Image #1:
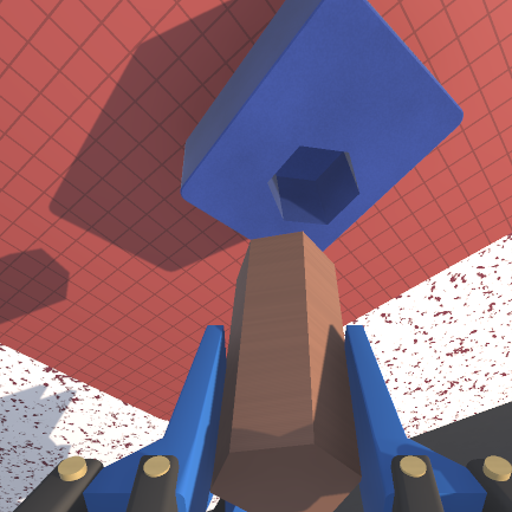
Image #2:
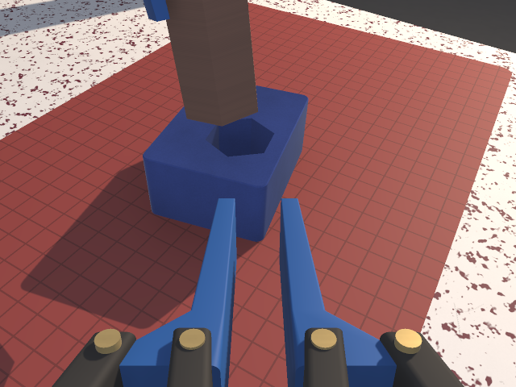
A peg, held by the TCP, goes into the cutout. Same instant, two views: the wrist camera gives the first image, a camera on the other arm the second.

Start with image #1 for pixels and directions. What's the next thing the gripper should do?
Swing the peg's rear end 5° to the right and 6° further from the camera, pivoting on its tip. Twist it 21° clockwise, as seen from its rear end. Shift the peg 17.3 mm to the right and 12.2 mm nearer to the camera. Then slide it straight in.

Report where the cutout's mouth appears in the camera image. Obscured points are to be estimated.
(314, 188)

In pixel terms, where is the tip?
(285, 272)

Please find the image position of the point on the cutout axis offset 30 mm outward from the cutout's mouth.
(326, 233)

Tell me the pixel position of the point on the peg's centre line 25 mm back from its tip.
(285, 316)

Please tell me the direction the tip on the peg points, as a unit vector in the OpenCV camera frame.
[0.00, -0.67, 0.74]

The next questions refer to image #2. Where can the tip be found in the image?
(222, 105)

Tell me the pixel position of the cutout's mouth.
(240, 136)

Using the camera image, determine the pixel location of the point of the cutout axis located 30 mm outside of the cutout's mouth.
(240, 86)

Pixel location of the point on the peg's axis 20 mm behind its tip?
(216, 64)

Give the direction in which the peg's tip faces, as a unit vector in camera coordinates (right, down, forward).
[0.08, 0.76, 0.64]

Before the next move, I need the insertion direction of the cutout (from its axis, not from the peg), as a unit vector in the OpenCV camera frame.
[-0.04, 0.74, 0.68]

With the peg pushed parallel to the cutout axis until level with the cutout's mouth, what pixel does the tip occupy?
(223, 158)

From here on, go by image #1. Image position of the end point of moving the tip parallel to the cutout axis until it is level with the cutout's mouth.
(277, 222)
